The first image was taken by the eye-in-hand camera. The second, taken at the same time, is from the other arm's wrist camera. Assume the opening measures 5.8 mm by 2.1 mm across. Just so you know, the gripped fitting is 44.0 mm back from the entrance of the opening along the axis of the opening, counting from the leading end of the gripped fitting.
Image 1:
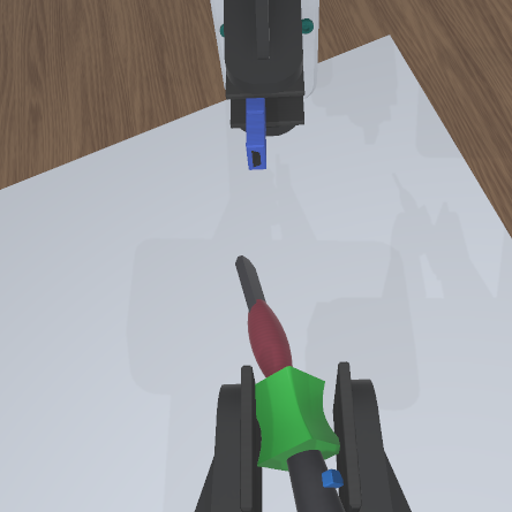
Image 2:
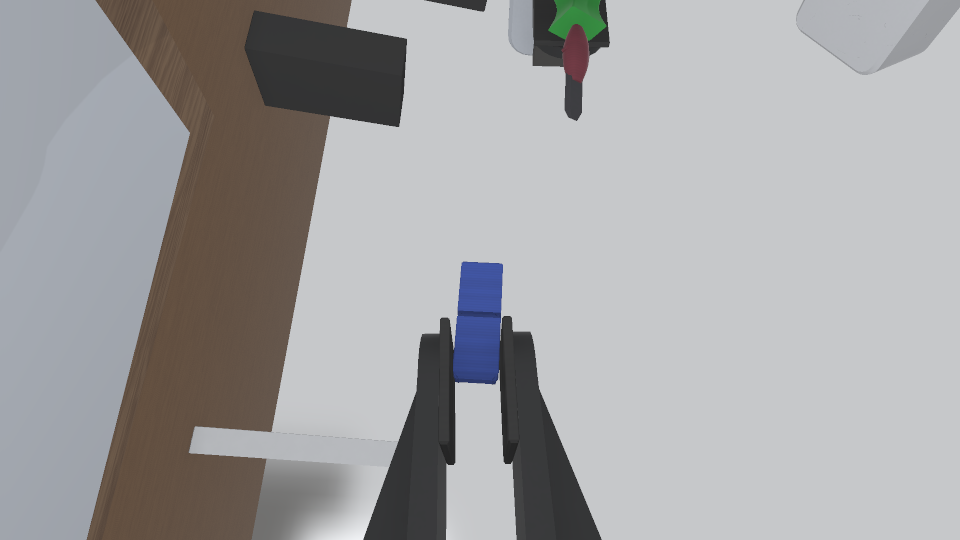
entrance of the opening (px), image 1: (256, 158)
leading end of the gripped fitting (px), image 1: (243, 258)
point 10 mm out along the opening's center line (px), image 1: (256, 189)
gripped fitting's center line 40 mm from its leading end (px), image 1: (307, 468)
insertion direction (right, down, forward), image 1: [-0.02, -0.88, 0.48]
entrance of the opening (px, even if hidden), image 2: (482, 267)
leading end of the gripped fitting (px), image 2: (573, 118)
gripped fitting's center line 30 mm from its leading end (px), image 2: (577, 16)
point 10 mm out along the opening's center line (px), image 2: (484, 226)
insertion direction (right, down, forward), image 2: [-0.06, 0.88, -0.48]
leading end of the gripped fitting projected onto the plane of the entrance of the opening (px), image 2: (580, 274)
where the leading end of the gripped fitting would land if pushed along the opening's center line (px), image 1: (244, 92)
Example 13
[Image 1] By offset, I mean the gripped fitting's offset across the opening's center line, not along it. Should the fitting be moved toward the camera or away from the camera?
away from the camera
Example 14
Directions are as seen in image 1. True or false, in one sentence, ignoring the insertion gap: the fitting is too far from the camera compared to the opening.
False, it is not too far from the camera.
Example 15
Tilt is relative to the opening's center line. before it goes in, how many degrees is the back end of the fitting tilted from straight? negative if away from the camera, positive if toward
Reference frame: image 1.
+3°
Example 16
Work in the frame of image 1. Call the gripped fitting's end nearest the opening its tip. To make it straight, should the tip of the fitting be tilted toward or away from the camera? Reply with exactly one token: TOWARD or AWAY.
TOWARD
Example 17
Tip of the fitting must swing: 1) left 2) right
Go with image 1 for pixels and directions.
2
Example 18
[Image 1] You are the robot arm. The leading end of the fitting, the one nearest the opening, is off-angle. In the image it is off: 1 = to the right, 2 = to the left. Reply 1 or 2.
2
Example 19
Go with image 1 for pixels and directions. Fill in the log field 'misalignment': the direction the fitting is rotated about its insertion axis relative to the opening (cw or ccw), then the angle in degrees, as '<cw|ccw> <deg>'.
ccw 32
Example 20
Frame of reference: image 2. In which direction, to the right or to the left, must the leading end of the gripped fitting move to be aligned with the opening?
left
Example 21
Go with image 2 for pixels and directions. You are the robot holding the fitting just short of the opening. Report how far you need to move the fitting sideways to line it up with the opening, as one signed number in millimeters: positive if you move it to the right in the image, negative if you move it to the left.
-20 mm
